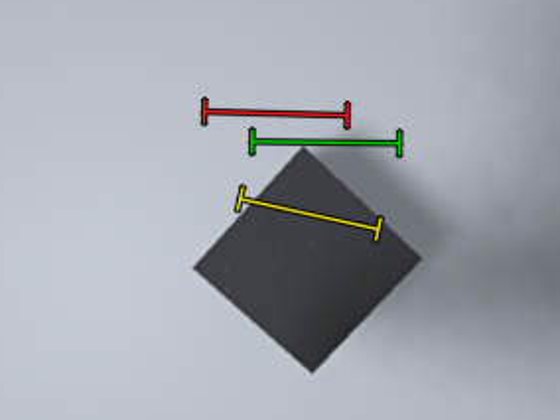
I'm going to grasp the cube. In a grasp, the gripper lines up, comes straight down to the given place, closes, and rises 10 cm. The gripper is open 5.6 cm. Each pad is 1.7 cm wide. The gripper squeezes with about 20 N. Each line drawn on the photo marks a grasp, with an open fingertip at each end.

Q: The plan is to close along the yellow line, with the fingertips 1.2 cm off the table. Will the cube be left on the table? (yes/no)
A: yes
